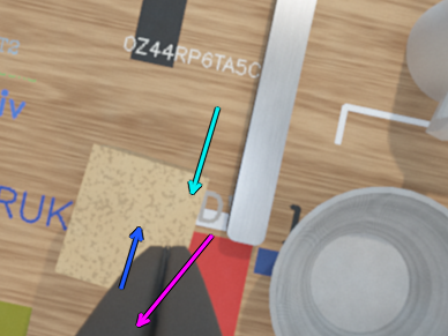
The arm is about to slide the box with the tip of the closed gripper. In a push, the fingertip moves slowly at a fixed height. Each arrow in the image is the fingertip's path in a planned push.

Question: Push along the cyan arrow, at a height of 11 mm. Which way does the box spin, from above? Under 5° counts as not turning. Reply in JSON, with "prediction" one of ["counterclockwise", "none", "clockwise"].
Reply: {"prediction": "clockwise"}
